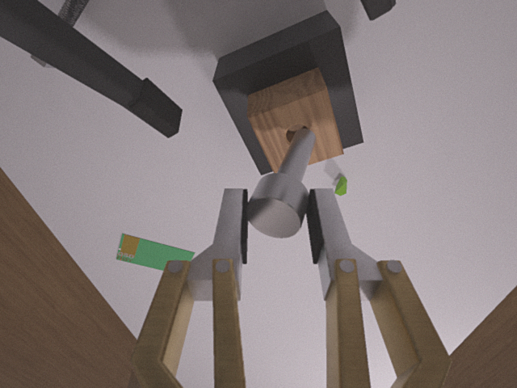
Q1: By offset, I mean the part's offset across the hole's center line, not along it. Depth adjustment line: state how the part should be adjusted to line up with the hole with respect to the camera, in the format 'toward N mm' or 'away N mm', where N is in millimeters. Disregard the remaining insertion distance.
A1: away 3.8 mm
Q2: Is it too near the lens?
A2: Yes
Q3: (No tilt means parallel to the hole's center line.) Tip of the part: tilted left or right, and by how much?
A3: Right by 18°
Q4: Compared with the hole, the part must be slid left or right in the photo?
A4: Left
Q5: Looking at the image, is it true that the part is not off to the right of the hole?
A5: No
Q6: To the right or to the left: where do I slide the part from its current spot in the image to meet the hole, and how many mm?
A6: To the left, 3.6 mm
